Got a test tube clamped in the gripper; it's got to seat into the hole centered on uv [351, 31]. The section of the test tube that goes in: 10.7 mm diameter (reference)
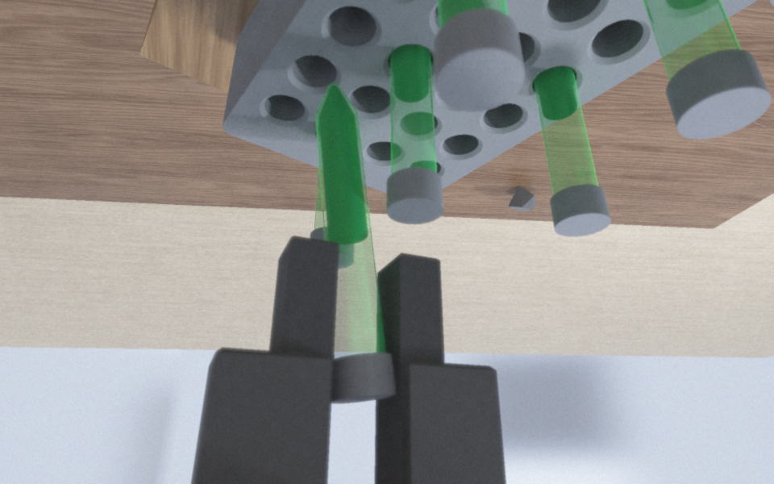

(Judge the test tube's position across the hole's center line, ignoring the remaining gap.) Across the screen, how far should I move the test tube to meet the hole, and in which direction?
3.7 mm to the right

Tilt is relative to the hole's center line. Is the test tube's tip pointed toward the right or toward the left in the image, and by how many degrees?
Toward the left, 7°

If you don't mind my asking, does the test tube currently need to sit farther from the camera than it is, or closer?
closer

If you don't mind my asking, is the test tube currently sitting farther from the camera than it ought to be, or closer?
farther

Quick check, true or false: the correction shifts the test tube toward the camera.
True
